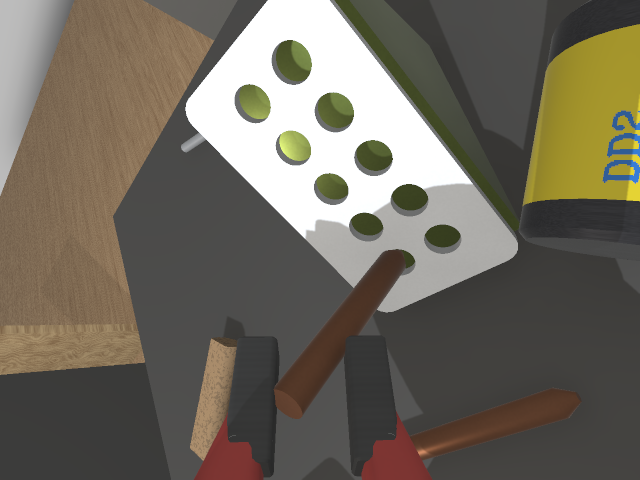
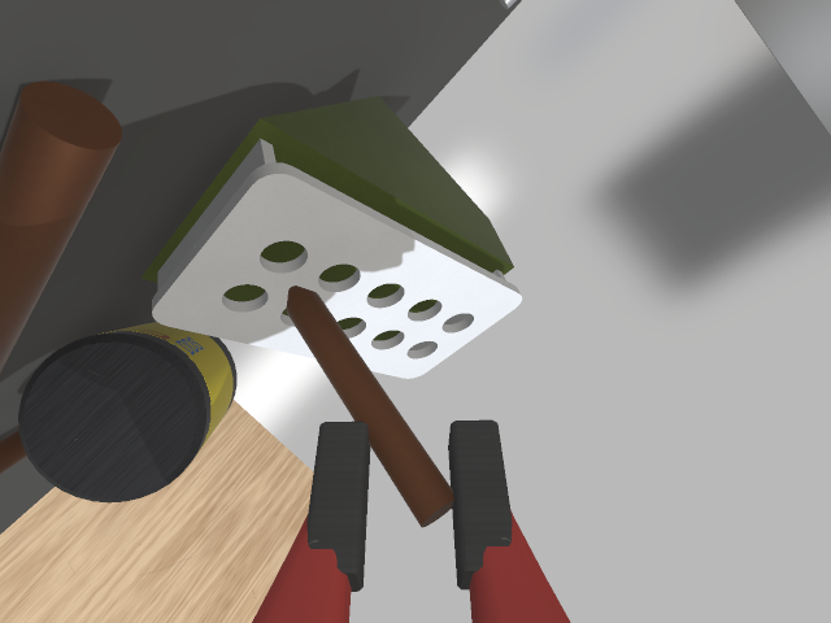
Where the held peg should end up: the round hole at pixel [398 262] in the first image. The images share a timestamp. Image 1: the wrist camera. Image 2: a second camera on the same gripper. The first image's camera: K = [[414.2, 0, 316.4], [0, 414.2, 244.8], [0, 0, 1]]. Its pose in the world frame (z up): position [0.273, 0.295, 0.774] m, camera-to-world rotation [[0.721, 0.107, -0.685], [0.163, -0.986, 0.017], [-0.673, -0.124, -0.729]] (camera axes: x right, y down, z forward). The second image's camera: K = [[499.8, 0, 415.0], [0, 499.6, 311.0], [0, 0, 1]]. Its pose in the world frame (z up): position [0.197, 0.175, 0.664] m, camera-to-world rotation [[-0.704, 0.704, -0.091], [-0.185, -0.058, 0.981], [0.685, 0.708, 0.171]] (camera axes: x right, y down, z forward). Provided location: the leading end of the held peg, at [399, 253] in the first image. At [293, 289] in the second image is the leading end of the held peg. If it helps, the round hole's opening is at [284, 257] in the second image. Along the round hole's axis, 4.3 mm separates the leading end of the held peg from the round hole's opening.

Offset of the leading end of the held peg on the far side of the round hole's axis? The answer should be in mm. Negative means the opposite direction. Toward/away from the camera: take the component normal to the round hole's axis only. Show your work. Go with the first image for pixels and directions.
The first image: leading end at [399, 253], round hole at [398, 262]
The second image: leading end at [293, 289], round hole at [284, 257]
Let g be the gap along the axis, d the offset away from the first image's camera, and s the offset to the right in the first image
s ≈ -0.3 mm
In the first image it looks -2.9 mm out along the axis: 0.62 g + 0.78 d = -2.9
In the second image it looks 7.9 mm out along the axis: 0.74 g - 0.67 d + 0.05 s = 7.9
Solving: g = 4.3 mm, d = -7.1 mm
Answer: -7.1

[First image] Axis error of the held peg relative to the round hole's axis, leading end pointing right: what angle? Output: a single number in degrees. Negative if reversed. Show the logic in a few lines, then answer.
Leading end at [399, 253]
50 mm back along its center line: [314, 366]
If it were straight, that would be at [376, 388]
The difference has a component of 65.3 px left
At about 4.44 px/mm, that's 65.3 / 4.44 = 14.7 mm
Its rear end leans asin(14.7 / 50) = 17° that way, so its leading end points right
Answer: 17
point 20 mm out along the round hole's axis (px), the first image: [391, 304]
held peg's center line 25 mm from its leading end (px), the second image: [343, 366]
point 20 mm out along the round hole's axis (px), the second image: [297, 326]
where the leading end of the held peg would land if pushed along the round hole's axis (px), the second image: [290, 276]
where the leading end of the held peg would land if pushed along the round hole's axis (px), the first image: [400, 245]
